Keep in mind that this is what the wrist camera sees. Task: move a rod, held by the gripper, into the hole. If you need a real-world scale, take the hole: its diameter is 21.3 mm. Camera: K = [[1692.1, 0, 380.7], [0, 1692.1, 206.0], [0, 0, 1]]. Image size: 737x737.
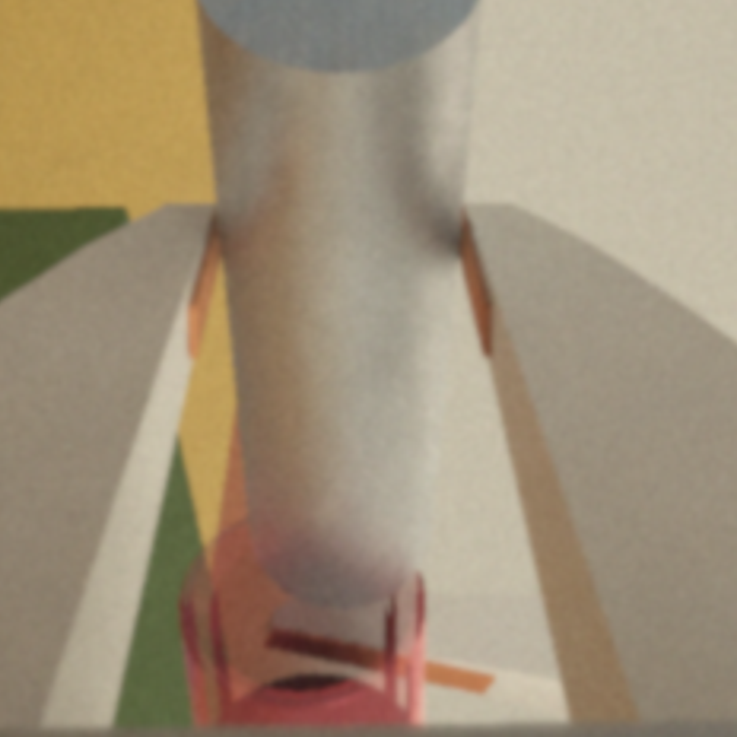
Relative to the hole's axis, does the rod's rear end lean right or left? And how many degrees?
1° right
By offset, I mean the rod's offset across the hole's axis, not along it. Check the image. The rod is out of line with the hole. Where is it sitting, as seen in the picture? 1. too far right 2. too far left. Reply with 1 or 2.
1
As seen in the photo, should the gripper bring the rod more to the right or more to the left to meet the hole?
It should bring it more to the left.
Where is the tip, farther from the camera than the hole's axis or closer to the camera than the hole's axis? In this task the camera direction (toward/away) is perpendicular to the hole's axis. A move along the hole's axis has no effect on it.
farther
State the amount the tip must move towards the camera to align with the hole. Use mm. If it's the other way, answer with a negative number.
8.1
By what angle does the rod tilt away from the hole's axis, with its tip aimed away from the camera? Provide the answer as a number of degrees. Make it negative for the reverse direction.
12
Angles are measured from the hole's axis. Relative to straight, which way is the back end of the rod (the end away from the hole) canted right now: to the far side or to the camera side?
Camera side
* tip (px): (340, 523)
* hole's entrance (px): (302, 599)
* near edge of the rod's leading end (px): (345, 609)
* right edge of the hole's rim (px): (396, 593)
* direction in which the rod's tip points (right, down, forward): [-0.02, 0.59, 0.80]
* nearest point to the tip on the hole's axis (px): (301, 584)
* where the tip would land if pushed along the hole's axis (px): (341, 538)
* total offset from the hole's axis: 9.4 mm
